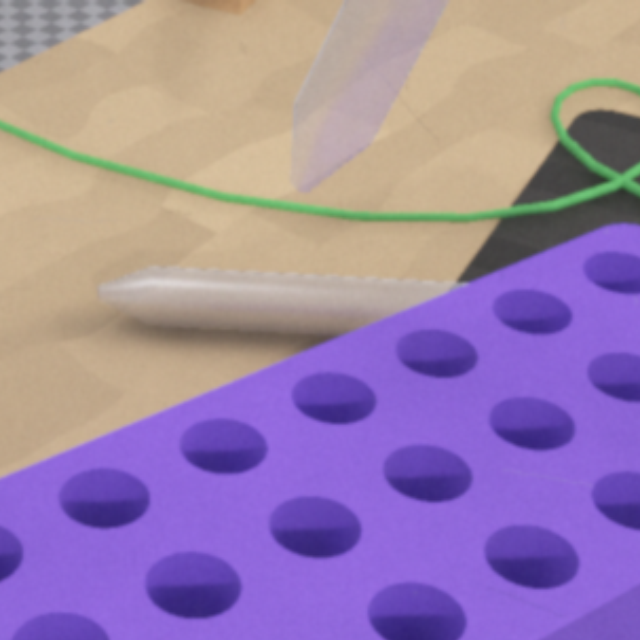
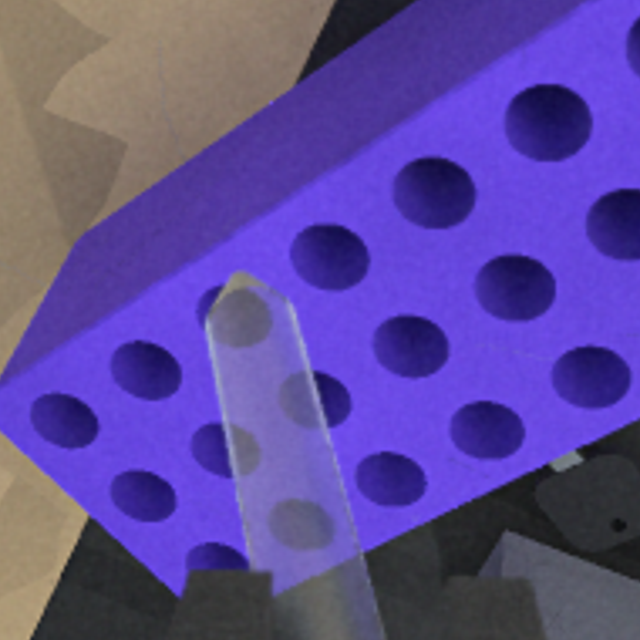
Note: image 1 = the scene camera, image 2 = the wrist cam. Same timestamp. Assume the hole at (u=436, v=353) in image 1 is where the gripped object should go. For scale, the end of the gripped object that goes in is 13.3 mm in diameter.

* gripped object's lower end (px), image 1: (300, 186)
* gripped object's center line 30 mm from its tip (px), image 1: (389, 13)
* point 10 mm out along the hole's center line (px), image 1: (446, 303)
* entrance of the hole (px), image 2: (433, 193)
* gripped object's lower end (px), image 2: (240, 279)
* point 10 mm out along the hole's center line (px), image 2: (427, 225)
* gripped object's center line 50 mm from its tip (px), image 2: (292, 499)
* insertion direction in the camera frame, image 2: [0.17, -0.57, 0.80]
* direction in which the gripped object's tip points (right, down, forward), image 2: [-0.17, -0.56, 0.81]
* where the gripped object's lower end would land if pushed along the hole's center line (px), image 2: (278, 181)
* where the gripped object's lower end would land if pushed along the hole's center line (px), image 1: (282, 342)
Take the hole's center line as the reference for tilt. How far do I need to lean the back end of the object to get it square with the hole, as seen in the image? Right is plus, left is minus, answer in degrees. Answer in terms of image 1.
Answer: -19°
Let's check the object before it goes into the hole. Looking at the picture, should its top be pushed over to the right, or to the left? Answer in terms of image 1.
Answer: Left
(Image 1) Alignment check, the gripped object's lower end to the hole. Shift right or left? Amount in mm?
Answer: right, 26 mm
